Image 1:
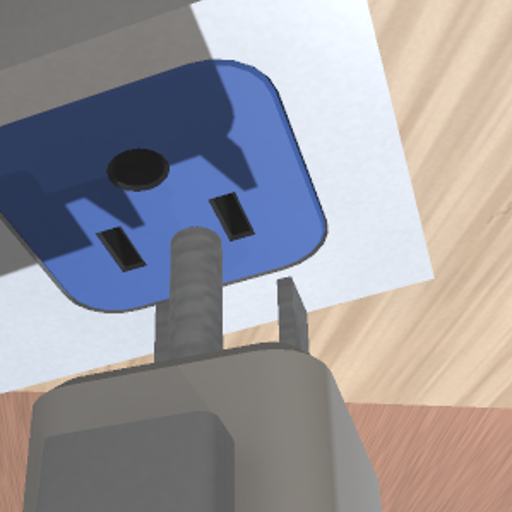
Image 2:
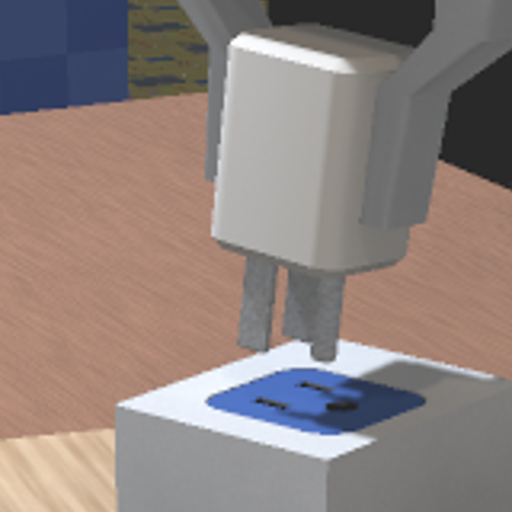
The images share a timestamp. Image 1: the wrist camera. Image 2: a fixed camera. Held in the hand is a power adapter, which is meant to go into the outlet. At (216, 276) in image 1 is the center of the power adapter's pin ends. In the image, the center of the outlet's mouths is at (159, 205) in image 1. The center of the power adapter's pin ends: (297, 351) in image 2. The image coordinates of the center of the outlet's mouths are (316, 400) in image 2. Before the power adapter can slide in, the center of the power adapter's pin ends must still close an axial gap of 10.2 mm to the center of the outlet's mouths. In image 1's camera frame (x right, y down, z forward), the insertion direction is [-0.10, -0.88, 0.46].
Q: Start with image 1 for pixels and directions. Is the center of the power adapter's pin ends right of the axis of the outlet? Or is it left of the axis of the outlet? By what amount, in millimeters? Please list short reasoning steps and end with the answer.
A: Leading end at (216, 276), outlet at (159, 205)
Gap along the axis ≈ 10.2 mm
Pushed straight in, it lands at (205, 194)
Its miss has a component of 47.3 px right
Scale that way ≈ 9.71 px/mm
Offset = 47.3 / 9.71 = 4.9 mm
Final answer: Right, 4.9 mm
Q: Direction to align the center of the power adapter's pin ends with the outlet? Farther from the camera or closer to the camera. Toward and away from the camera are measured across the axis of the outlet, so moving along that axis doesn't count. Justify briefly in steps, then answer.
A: Image 1: leading end at (216, 276), outlet at (159, 205)
Image 2: leading end at (297, 351), outlet at (316, 400)
Let g be the gap along the axis, d the offset away from image 1's camera, and s the offset to the right in image 1
s ≈ 4.9 mm
In image 1 it looks 7.2 mm out along the axis: 0.77 g + 0.64 d - 0.02 s = 7.2
In image 2 it looks -3.4 mm across the axis (right is positive): -0.59 d - 0.81 s = -3.4
Solving: g = 10.3 mm, d = -1.0 mm
Final answer: Farther
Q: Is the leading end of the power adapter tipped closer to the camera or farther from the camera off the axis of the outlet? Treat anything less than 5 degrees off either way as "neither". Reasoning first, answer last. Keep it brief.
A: If it were straight, the power adapter would be seen about 55° from end-on
It's seen about 52° from end-on
Its rear end leans 55 - 52 = 3° closer to the camera, so its leading end points farther from the camera
Final answer: neither
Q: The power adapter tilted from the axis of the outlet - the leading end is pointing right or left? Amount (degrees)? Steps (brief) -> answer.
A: Leading end at (216, 276)
10 mm back along its center line: (216, 362)
If it were straight, that would be at (227, 363)
The difference has a component of 10.4 px left
At about 10.71 px/mm, that's 10.4 / 10.71 = 1.0 mm
Its rear end leans asin(1.0 / 10) = 6° that way, so its leading end points right
Final answer: Right, 6 degrees
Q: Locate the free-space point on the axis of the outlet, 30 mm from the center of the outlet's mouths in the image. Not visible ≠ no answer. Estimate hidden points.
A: (185, 467)
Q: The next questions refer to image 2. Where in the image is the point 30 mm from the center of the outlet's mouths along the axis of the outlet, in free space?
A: (317, 238)
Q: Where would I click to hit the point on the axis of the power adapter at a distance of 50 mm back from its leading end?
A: (327, 74)
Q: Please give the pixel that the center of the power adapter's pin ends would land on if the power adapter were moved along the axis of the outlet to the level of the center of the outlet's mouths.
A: (297, 406)
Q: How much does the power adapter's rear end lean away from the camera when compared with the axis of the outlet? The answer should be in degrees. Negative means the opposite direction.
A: 2
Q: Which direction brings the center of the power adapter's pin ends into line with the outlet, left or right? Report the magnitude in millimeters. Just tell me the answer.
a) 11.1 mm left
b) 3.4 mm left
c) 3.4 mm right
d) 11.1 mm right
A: c
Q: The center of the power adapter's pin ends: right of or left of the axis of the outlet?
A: Left
